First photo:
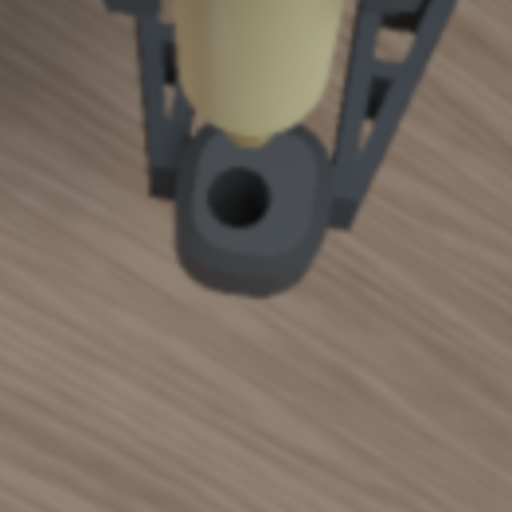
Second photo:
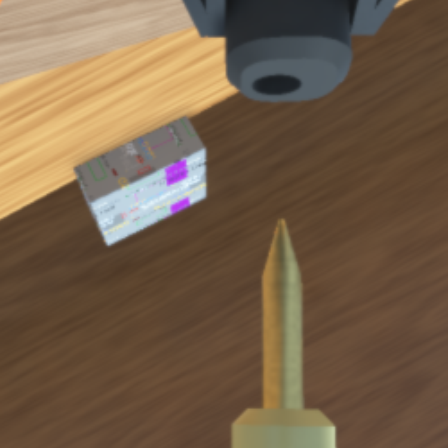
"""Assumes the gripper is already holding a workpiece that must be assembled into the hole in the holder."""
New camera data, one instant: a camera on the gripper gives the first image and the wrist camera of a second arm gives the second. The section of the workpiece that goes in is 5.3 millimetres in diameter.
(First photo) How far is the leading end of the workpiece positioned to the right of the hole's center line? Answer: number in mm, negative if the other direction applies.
0
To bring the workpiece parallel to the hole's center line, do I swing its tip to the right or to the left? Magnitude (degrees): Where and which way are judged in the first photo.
1.7° left
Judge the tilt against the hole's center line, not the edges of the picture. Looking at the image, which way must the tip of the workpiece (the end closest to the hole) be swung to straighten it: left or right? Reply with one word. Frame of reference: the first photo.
left
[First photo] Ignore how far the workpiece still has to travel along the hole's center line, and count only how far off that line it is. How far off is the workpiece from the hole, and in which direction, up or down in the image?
1 mm up
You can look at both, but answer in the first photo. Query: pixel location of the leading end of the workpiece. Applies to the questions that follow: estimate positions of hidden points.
x=248, y=142
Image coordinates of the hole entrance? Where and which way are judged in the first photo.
x=239, y=197
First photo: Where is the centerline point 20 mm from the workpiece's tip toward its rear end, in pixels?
x=251, y=87
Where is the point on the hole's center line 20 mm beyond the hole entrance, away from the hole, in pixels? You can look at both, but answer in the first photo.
x=247, y=158
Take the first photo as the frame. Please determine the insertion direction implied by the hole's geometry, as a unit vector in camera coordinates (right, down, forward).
[0.03, 0.13, 0.99]
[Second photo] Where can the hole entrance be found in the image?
x=276, y=85
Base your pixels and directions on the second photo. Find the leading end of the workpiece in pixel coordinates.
x=281, y=219
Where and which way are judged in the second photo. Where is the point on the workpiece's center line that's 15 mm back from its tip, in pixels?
x=282, y=328
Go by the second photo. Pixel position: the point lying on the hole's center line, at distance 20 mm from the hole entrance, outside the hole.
x=282, y=215
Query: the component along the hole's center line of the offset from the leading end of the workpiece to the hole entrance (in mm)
21
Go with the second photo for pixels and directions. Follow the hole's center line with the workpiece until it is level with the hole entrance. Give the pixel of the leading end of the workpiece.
x=275, y=81
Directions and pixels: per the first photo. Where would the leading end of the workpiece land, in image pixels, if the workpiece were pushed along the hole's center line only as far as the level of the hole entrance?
x=239, y=185
